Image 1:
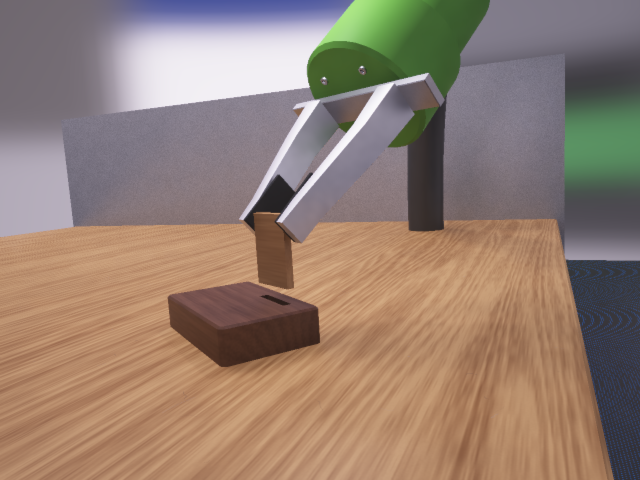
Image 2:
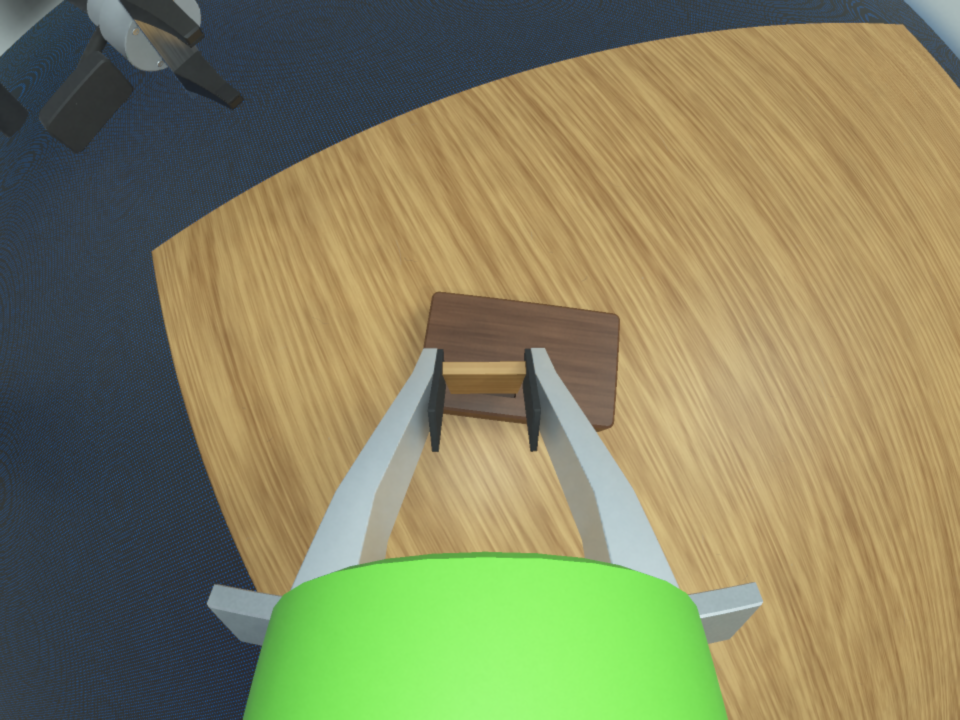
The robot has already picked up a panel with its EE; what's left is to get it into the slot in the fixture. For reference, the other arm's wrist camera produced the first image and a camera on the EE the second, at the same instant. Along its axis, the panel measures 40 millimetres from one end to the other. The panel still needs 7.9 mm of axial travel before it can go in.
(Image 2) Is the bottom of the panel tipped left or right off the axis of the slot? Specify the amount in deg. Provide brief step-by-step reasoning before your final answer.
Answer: Bottom at (484, 388)
30 mm back along its center line: (484, 374)
If it were straight, that would be at (484, 374)
The difference has a component of 0.0 px right
At about 2.79 px/mm, that's 0.0 / 2.79 = 0.0 mm
Its tail end leans asin(0.0 / 30) = 0° that way
=> 0°
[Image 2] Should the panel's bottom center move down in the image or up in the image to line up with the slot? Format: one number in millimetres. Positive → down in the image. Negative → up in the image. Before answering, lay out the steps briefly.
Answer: Bottom at (484, 388), slot at (483, 388)
Gap along the axis ≈ 7.9 mm
Pushed straight in, it lands at (484, 391)
Its miss has a component of 3.0 px down in the image
Scale that way ≈ 2.24 px/mm
Offset = 3.0 / 2.24 = 1.3 mm
=> -1.3
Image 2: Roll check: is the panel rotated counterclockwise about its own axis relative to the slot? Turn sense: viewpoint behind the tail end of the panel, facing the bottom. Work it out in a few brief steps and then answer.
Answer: Across its bottom, its midline runs from (450, 388) to (517, 388)
Matched to the slot, that would run from (451, 384) to (517, 392)
So it's rolled about 8° counterclockwise
=> Yes
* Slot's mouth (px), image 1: (274, 299)
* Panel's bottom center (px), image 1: (275, 285)
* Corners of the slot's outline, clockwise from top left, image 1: (259, 296), (267, 294), (291, 303), (283, 305)
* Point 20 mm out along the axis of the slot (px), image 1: (272, 264)
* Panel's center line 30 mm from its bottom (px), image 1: (272, 231)
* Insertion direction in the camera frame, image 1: [0.06, 0.99, 0.13]
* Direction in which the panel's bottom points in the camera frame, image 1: [0.06, 0.99, 0.13]
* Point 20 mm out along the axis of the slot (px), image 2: (483, 379)
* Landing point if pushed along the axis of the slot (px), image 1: (276, 299)
